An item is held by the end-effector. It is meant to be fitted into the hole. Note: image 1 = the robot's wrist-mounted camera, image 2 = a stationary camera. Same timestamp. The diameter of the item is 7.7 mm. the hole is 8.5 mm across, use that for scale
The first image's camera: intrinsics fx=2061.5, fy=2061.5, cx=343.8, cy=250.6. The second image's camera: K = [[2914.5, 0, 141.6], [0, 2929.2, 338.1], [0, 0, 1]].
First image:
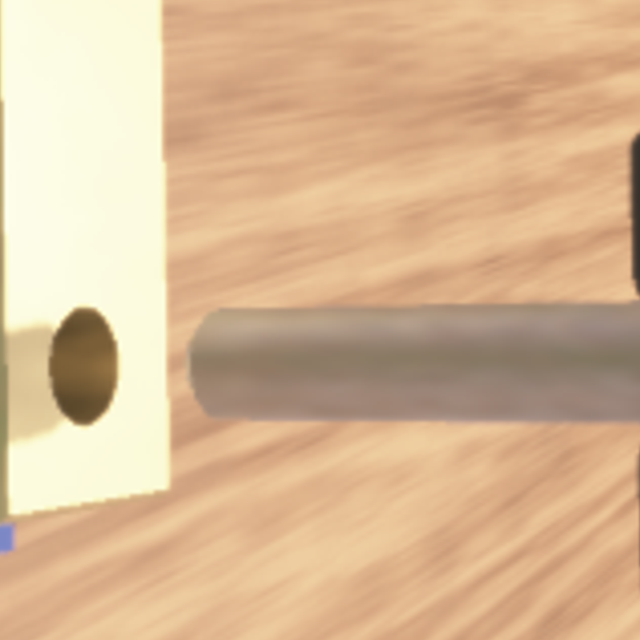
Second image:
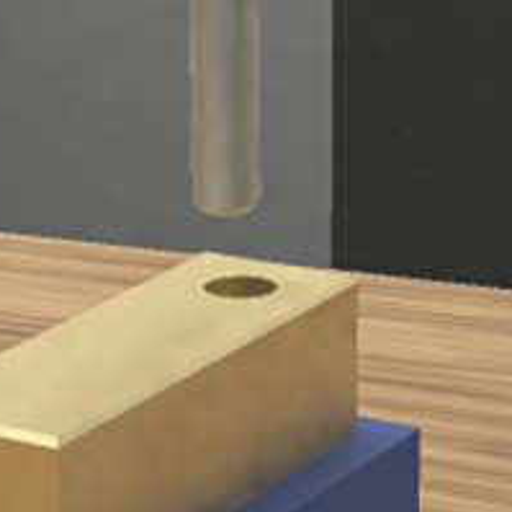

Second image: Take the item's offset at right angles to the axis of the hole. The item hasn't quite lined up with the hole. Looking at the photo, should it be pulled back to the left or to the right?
It should be pulled back to the right.
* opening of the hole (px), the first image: (85, 366)
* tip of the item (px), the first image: (205, 364)
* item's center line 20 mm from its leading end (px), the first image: (468, 363)
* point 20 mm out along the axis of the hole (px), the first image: (335, 366)
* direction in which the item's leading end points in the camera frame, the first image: [-0.88, 0.03, 0.47]
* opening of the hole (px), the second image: (240, 287)
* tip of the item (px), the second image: (226, 209)
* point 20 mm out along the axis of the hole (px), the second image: (240, 115)
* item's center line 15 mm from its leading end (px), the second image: (225, 79)
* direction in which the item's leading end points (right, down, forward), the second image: [0.02, 0.95, 0.32]
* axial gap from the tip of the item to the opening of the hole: 8.8 mm
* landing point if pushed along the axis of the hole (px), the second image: (227, 284)
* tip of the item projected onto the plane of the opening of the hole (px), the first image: (99, 364)
